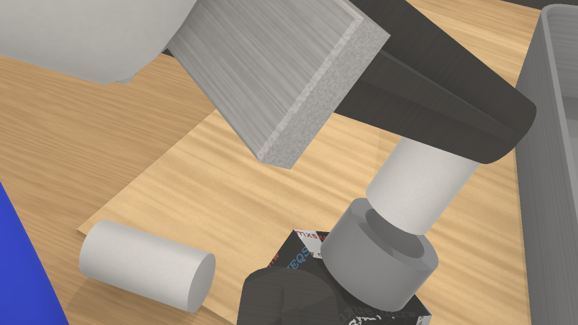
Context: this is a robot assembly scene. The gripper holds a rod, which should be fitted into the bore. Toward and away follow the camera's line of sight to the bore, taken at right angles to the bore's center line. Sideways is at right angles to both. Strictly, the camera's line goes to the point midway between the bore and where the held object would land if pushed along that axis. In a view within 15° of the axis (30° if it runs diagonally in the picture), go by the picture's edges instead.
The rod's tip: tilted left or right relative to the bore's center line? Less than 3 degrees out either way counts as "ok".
ok
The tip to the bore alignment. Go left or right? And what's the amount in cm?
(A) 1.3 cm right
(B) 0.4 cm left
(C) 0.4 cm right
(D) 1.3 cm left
C
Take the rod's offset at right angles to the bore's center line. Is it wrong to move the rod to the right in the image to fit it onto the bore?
No
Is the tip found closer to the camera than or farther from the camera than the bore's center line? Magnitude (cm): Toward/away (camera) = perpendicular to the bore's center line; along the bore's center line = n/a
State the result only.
1.4 cm closer
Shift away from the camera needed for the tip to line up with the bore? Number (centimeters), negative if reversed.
1.4
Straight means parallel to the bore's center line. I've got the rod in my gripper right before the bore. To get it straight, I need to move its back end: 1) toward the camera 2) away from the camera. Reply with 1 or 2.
2
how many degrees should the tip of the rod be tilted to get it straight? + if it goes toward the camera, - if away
+3°
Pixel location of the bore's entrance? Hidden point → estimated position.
(395, 232)
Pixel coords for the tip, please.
(397, 209)
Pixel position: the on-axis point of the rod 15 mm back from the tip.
(424, 172)
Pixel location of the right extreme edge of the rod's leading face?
(427, 231)
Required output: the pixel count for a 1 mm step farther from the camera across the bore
1.1
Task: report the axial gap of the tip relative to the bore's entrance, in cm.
1.2
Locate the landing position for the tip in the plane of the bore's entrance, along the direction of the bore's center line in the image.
(375, 237)
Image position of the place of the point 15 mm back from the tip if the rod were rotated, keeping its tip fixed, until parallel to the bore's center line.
(425, 172)
